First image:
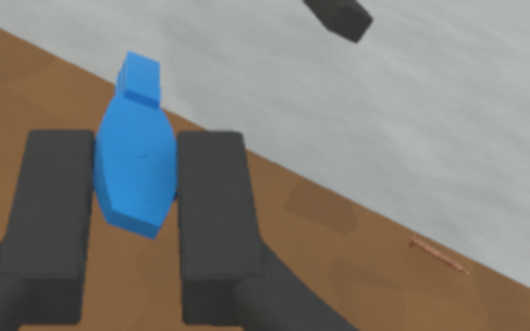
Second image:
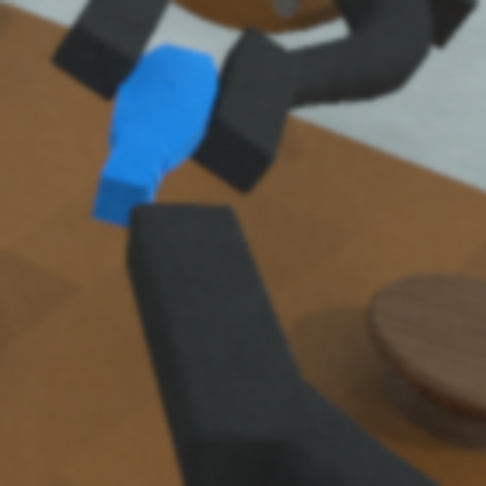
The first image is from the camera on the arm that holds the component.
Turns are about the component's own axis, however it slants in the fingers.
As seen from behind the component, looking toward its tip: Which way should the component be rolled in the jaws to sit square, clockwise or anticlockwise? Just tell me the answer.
Anticlockwise
